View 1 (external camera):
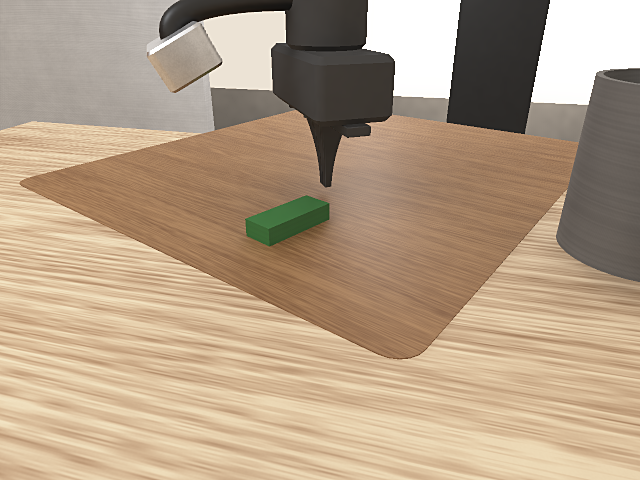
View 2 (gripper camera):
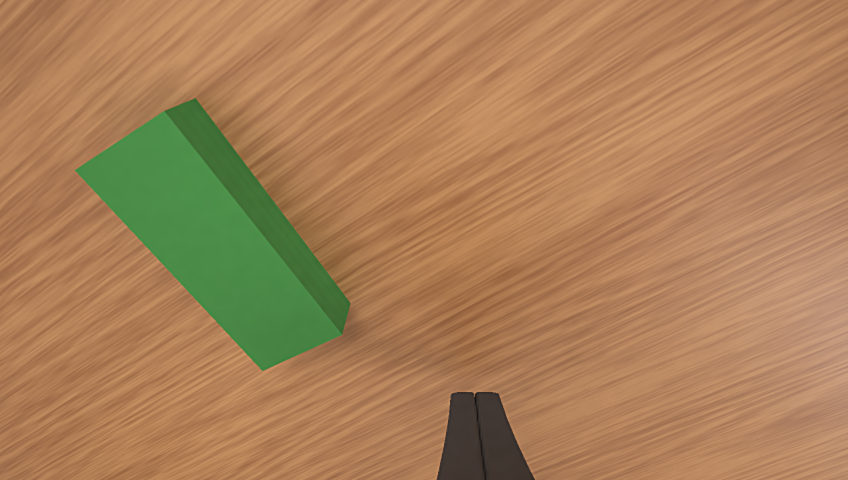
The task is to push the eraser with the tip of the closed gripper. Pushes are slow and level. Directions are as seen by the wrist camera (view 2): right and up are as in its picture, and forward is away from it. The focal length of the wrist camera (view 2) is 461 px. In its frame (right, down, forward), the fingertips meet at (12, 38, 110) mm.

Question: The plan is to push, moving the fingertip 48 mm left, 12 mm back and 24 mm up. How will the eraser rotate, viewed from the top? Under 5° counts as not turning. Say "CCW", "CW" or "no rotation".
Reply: CW

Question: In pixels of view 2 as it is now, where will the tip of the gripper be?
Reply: (254, 306)
